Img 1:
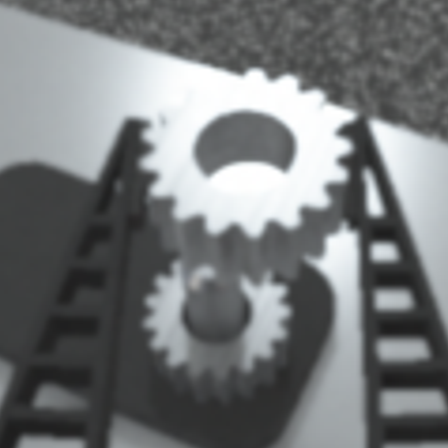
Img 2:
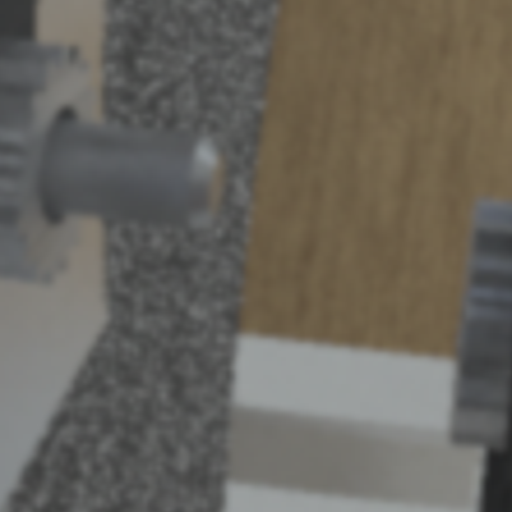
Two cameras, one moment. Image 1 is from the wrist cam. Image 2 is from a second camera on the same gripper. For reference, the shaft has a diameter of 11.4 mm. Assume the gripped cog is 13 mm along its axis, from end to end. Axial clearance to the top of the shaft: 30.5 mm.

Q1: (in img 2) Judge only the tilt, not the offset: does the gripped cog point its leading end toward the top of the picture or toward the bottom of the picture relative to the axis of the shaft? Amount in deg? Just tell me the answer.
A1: 0 degrees
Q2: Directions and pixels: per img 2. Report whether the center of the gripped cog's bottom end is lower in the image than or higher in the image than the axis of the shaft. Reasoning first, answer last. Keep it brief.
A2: Leading end at (462, 321), shaft at (216, 184)
Gap along the axis ≈ 30.5 mm
Pushed straight on, it lands at (205, 290)
Its miss has a component of 105.8 px toward the bottom of the picture
Scale that way ≈ 8.51 px/mm
Offset = 105.8 / 8.51 = 12.4 mm
Answer: lower
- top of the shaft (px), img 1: (209, 260)
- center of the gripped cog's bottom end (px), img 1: (248, 204)
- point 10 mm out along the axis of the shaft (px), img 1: (205, 229)
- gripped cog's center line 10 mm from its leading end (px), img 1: (246, 163)
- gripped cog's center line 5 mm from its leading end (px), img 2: (505, 325)
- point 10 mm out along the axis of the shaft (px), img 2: (300, 194)
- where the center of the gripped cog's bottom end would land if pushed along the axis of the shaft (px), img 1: (255, 304)
